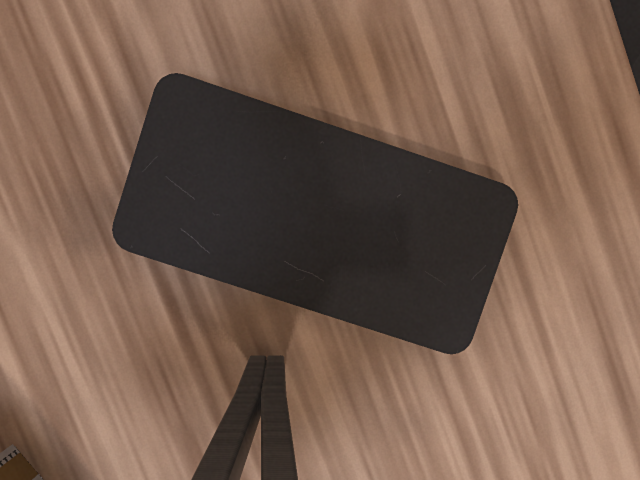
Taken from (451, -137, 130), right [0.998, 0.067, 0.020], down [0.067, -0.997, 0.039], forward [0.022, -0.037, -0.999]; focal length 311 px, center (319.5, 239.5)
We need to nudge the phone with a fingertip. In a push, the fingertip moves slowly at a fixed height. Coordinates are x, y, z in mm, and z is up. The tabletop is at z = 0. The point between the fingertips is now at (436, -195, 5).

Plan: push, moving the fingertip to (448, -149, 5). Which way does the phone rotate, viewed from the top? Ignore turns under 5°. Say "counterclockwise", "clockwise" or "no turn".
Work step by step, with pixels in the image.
The push goes from (267, 367) to (303, 257).
In the image, it goes mostly up.
The center of mass is at (317, 217).
The push's line passes through the center of mass.
Pushing up, through the center of mass, slides it with almost no turn.
Answer: no turn

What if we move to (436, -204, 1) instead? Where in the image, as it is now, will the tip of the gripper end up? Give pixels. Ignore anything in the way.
(267, 383)
